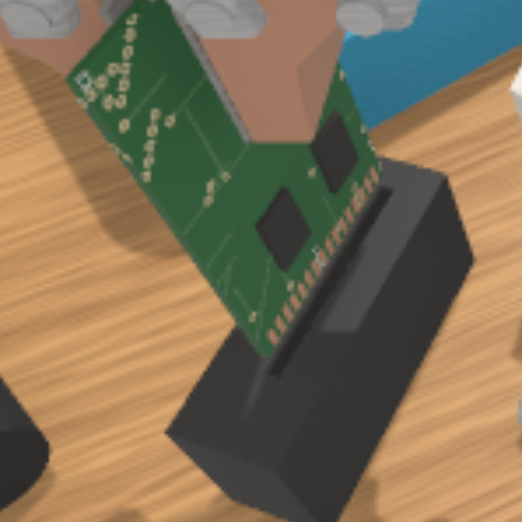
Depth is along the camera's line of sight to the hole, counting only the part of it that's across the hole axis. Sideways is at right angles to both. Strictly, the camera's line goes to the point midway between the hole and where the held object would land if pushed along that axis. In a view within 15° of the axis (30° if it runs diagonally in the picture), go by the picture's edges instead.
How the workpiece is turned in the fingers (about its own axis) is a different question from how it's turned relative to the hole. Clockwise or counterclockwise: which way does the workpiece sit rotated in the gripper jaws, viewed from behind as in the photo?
Clockwise

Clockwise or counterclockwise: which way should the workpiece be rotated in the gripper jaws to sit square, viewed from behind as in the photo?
Counterclockwise
